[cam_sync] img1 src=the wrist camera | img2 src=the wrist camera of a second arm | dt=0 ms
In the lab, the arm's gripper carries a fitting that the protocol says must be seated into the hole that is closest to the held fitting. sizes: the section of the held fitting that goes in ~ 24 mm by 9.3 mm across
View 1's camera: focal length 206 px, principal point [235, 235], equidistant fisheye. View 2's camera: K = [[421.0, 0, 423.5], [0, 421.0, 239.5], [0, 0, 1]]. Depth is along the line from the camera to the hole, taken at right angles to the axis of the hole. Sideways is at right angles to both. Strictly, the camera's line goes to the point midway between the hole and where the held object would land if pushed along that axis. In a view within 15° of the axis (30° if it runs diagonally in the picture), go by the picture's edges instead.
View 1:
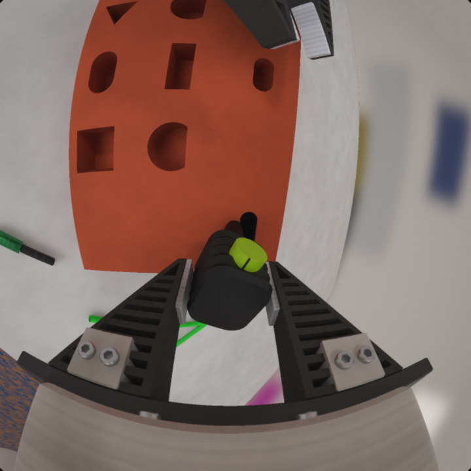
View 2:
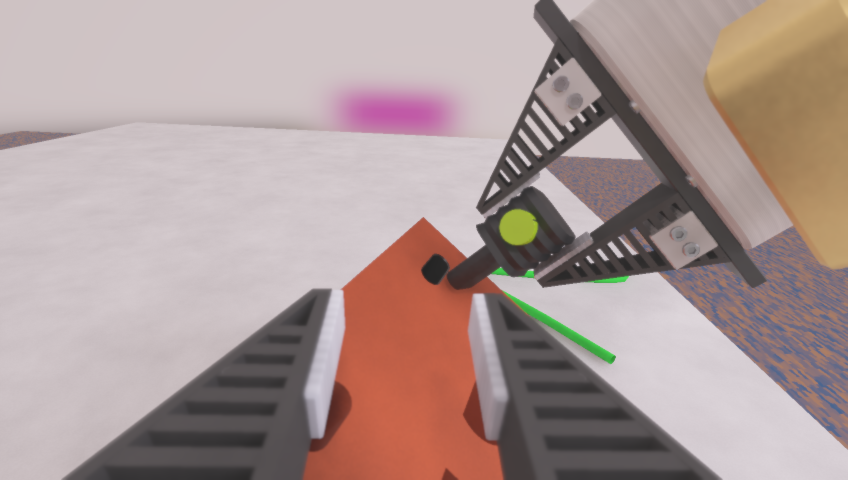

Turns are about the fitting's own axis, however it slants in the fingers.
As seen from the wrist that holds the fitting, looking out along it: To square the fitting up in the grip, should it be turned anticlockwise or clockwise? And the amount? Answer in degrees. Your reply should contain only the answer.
25° anticlockwise
